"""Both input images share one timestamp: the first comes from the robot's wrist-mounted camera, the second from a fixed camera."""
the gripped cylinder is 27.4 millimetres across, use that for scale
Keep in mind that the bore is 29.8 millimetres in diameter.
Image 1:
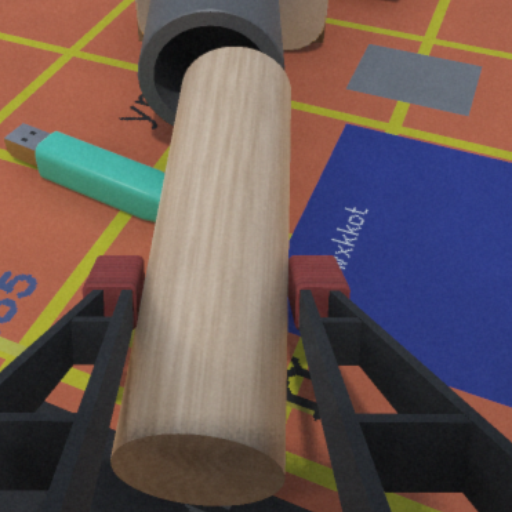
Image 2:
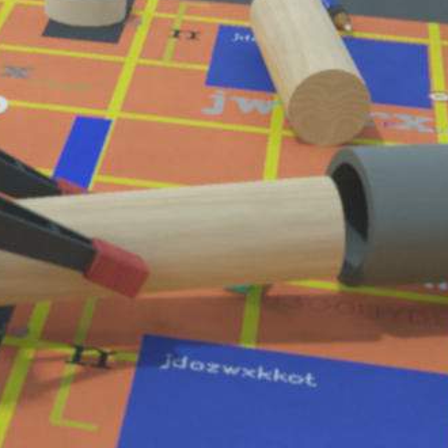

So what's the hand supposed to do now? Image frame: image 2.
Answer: Tilt the gripped cylinder's rear end 4.9° to the near side, pivoting on its tip. Move the gripped cylinder 3 mm toward the top of the picture and 6 mm to the far side. Then guide it straight in.
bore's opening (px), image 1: (211, 78)
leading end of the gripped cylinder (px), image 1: (236, 93)
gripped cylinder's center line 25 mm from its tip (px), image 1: (229, 161)
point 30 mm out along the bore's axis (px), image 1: (207, 150)
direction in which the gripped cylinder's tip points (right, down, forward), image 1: [0.09, -0.73, 0.68]
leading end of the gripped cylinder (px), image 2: (328, 227)
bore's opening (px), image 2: (346, 217)
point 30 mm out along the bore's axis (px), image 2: (239, 222)
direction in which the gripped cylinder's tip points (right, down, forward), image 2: [0.99, -0.08, 0.06]
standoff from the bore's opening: 7 mm
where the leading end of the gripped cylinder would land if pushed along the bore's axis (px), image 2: (355, 226)
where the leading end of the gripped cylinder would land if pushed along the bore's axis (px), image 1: (236, 76)
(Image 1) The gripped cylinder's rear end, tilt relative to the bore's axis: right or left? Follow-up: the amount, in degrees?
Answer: left, 3.4°
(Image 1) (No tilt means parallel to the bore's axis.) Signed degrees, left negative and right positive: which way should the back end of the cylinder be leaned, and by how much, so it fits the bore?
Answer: +3.4°
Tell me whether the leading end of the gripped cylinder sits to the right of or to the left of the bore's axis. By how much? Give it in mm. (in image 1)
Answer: right, 6 mm
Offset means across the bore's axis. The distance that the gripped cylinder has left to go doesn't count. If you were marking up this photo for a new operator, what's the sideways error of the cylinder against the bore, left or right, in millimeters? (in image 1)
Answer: Right, 6 mm
